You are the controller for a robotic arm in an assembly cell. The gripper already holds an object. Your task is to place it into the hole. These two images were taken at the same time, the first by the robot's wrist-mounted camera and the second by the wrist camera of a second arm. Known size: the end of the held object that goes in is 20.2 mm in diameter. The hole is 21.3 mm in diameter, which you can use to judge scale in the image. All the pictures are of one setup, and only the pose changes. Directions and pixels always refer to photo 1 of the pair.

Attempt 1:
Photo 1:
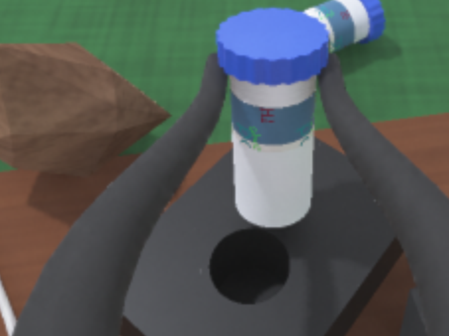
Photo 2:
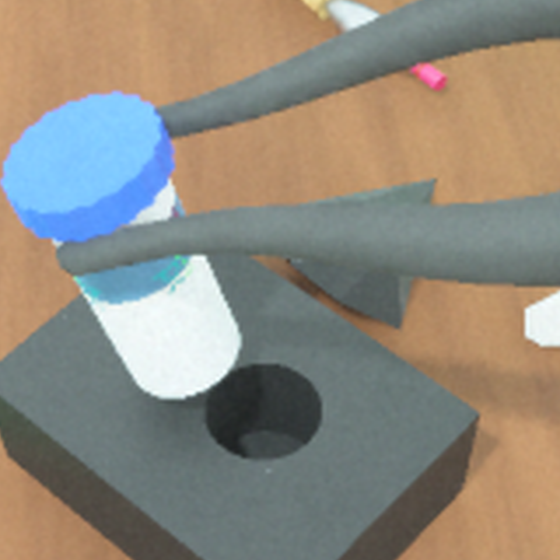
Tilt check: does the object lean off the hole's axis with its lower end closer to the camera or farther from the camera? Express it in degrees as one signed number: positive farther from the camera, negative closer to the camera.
-14
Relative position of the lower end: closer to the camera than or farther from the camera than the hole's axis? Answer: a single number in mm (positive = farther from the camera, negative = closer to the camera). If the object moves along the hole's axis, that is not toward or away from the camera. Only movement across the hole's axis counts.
13.7
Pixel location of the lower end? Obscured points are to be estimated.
[273, 202]
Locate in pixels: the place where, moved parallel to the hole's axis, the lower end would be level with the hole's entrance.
[273, 217]
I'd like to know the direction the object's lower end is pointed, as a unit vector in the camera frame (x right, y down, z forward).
[0.00, 0.85, 0.52]

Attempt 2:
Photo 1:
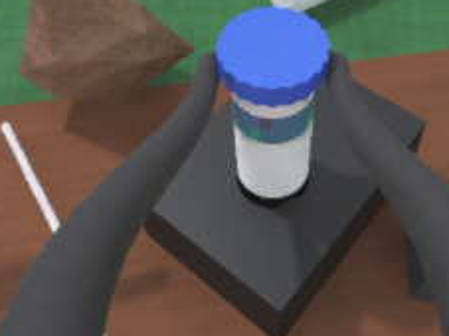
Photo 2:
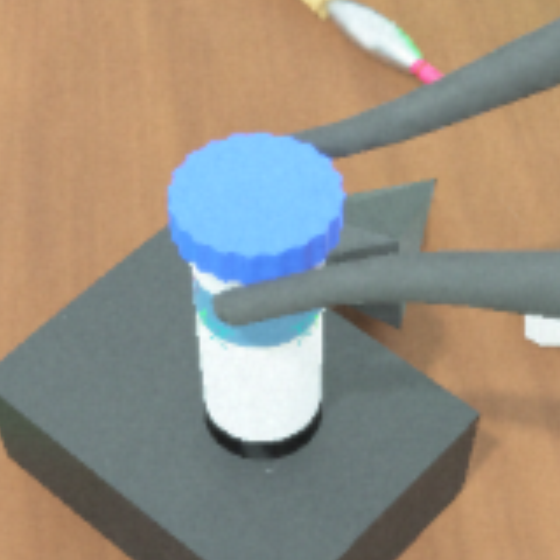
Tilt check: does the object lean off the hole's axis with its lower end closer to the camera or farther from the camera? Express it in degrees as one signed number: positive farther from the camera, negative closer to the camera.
0
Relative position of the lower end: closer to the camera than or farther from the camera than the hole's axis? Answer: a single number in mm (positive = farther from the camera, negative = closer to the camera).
0.0
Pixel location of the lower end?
[272, 168]
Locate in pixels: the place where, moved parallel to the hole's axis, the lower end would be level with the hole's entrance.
[272, 176]
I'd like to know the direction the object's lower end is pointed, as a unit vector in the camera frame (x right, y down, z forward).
[0.00, 0.65, 0.76]

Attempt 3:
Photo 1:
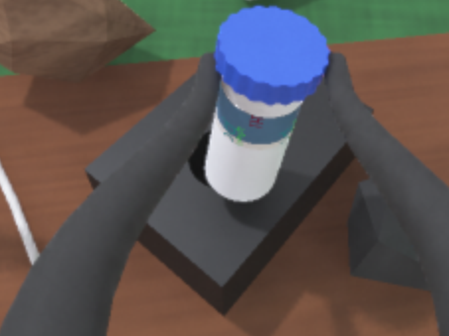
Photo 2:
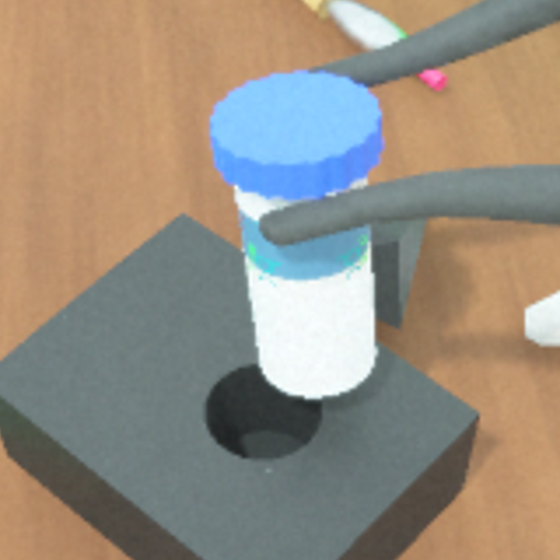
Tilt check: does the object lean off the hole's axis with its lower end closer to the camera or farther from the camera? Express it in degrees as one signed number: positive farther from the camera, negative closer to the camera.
-5
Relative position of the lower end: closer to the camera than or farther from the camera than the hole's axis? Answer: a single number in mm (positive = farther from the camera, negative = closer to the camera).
-9.8
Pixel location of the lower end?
[240, 171]
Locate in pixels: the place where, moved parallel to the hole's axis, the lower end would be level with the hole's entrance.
[240, 186]
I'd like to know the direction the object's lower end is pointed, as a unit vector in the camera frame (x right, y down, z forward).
[-0.19, 0.67, 0.72]
